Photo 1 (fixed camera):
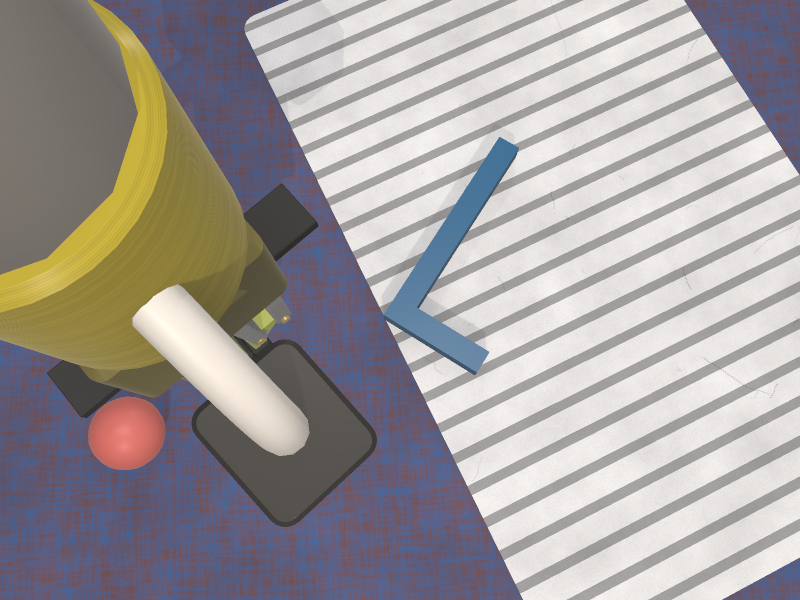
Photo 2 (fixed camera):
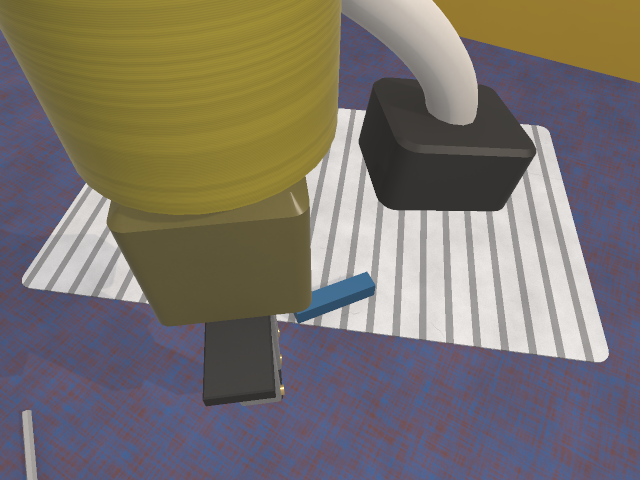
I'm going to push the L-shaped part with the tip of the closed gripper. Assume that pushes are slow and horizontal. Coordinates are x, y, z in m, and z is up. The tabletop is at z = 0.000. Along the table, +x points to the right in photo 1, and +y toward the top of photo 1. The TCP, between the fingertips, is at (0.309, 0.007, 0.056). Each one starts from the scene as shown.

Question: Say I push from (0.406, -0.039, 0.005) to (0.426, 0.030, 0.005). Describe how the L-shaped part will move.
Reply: It slides, and turns counterclockwise by about 10° (seen from above).

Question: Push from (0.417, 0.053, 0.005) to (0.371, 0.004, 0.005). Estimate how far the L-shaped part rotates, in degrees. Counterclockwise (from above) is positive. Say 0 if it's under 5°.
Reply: -16

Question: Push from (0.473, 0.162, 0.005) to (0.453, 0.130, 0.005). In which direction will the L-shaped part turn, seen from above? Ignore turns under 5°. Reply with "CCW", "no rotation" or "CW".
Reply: no rotation

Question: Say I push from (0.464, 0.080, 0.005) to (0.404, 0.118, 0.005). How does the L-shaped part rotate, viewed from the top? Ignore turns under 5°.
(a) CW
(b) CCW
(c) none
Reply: b

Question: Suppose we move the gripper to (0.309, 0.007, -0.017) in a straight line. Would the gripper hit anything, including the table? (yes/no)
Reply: yes

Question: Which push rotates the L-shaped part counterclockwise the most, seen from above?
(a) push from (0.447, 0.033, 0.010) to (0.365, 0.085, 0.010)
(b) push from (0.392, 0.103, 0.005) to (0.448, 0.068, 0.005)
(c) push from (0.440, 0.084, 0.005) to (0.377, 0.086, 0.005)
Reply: (c)

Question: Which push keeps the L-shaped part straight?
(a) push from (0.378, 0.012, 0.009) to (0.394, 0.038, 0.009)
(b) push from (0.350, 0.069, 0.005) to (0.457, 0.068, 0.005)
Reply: (a)

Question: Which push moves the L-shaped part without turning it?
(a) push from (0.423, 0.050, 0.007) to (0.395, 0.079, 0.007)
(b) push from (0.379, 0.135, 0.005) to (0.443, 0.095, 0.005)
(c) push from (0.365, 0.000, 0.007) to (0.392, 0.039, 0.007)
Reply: (c)

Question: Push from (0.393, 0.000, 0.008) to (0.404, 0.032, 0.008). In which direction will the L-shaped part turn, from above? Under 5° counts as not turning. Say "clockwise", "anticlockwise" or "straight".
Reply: straight

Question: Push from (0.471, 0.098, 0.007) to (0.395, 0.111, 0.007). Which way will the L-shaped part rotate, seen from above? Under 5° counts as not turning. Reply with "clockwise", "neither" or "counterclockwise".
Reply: counterclockwise
